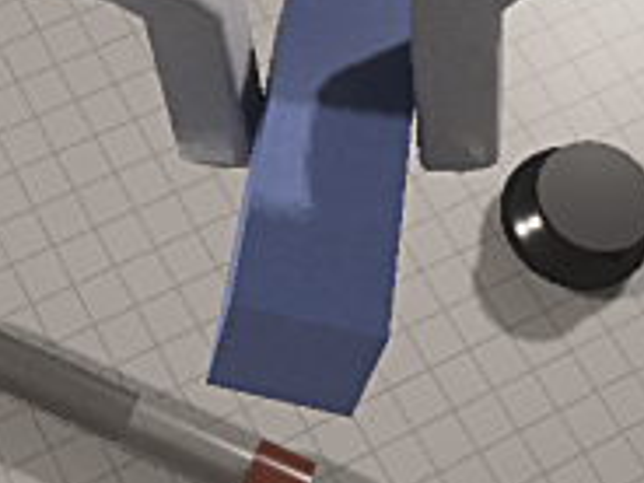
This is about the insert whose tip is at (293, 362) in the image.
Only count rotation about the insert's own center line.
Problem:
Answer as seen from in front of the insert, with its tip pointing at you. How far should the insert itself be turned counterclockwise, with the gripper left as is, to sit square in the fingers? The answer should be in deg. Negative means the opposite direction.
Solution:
+18
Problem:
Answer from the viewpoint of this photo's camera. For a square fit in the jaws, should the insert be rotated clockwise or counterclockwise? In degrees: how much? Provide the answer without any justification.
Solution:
counterclockwise, 18°
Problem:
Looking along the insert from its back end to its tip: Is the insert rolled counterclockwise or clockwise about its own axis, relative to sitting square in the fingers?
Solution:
counterclockwise
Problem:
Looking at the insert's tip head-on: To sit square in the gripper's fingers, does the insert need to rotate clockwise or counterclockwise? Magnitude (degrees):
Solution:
counterclockwise, 18°
